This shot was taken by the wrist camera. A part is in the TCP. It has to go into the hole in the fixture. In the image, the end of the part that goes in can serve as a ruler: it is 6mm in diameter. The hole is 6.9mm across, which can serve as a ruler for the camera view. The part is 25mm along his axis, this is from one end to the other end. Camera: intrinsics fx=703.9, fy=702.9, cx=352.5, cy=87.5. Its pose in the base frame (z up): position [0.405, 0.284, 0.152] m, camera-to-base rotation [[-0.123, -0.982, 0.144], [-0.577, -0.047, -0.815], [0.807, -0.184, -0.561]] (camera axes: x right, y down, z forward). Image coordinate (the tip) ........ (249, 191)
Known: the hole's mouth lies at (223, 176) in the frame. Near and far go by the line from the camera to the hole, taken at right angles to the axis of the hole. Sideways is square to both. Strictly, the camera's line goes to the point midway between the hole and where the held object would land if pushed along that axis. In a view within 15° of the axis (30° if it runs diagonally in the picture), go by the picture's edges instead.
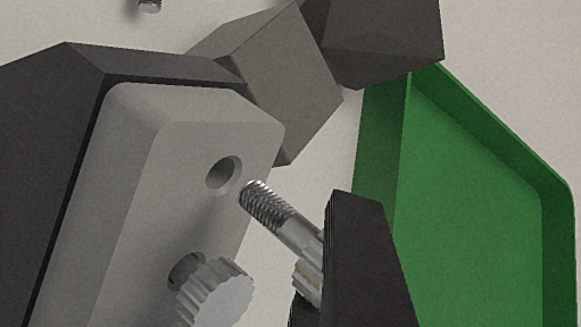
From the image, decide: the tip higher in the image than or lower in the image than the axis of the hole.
higher

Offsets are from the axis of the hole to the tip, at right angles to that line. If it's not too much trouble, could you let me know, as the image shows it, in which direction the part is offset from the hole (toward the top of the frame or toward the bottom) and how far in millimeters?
Toward the top of the frame, 0.6 mm

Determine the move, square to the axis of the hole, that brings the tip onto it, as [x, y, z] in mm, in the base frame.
[-0.1, 1.0, -0.1]

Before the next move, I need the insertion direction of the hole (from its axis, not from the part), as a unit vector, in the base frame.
[0.59, 0.00, -0.81]

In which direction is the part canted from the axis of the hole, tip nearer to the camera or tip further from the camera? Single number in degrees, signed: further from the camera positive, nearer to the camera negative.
-1

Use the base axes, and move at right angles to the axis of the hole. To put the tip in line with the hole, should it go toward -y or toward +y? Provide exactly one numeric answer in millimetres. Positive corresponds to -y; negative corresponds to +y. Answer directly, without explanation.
-1.0

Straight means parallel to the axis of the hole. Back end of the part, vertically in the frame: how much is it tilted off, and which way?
2°, down

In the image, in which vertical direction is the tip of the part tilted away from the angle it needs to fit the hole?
Up

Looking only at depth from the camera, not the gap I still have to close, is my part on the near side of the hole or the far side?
It's on the far side.

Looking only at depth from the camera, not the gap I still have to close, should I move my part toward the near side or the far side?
Toward the near side.

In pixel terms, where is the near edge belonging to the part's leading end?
(242, 186)

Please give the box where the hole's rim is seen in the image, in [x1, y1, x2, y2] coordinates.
[208, 160, 238, 192]

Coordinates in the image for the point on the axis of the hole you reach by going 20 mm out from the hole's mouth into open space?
(297, 234)

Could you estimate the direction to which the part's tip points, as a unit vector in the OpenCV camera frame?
[-0.71, -0.47, 0.52]

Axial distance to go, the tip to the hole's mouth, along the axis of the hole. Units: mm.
6.1 mm

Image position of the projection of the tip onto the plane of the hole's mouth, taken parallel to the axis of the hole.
(227, 175)
